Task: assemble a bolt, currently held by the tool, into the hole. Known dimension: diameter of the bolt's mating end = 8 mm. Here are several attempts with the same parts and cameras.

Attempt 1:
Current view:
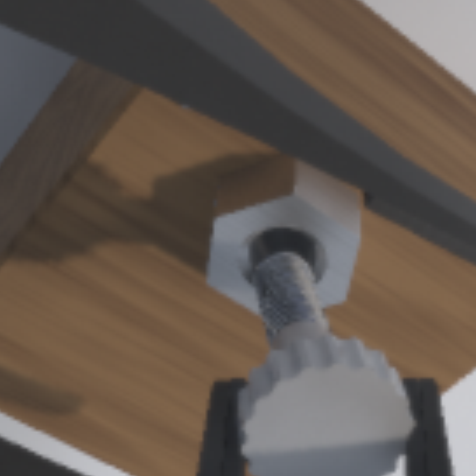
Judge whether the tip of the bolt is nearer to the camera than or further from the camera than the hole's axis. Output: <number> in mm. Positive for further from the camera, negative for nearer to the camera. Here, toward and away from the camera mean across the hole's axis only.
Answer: +2
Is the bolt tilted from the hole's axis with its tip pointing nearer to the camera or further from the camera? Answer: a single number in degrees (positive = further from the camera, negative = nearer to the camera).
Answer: +11
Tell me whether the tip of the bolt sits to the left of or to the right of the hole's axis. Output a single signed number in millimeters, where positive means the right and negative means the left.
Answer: 0
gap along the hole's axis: 1 mm

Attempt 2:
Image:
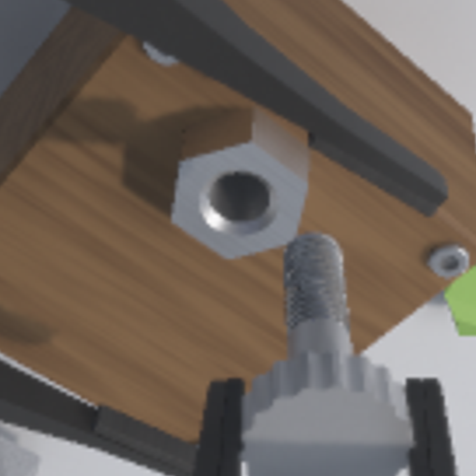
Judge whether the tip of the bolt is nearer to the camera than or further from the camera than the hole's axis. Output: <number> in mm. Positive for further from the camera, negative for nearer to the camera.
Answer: -9
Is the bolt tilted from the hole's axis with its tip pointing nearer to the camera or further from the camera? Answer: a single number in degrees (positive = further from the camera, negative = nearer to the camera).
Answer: +3
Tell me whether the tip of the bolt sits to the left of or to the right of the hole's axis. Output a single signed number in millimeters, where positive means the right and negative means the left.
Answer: +11
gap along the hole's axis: 22 mm
